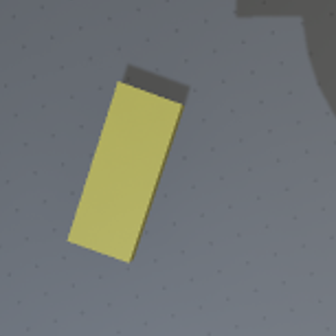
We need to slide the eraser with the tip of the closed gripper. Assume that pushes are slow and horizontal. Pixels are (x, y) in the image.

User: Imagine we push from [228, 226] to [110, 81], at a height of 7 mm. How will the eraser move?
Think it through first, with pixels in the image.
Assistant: In the image, it goes mostly up.
The center of mass is at [126, 173].
The push's line passes right of the center of mass.
Pushing up, right of the center of mass, turns it counterclockwise.
Answer: It slides, and turns counterclockwise by about 40° (seen from above).
